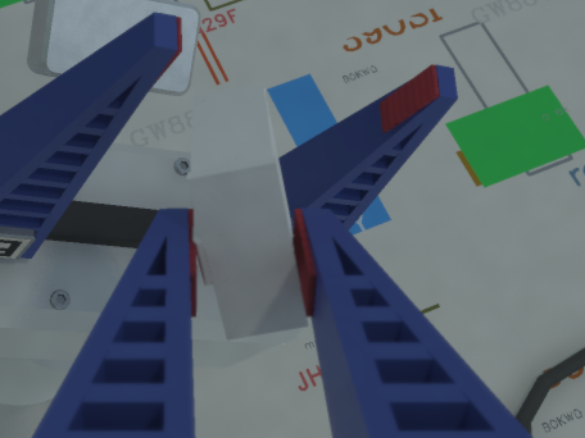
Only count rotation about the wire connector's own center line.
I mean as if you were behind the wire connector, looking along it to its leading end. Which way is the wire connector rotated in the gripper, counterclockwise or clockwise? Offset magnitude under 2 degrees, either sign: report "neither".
counterclockwise
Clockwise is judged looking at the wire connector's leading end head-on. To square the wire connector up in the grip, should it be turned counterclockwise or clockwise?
counterclockwise
